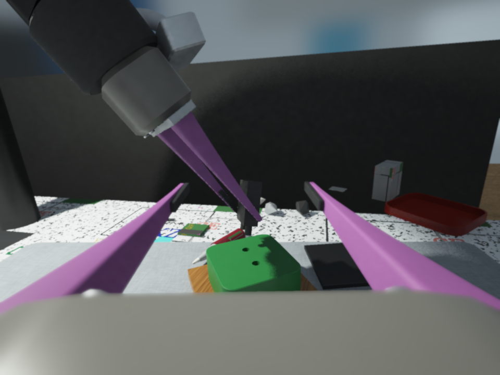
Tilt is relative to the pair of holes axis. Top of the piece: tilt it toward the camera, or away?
Toward

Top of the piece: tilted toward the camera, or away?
Away

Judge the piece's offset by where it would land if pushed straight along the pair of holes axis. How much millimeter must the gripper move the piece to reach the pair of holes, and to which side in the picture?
3.9 mm to the right

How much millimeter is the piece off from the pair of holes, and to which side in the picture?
3.9 mm to the left

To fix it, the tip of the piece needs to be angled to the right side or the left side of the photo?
It needs to be angled to the right side.

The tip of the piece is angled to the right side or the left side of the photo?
It is angled to the left side.

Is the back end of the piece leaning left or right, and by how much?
Right, 8.9°

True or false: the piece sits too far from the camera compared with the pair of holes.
True

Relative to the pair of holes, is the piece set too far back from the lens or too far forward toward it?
Too far back from the lens, 7.1 mm.
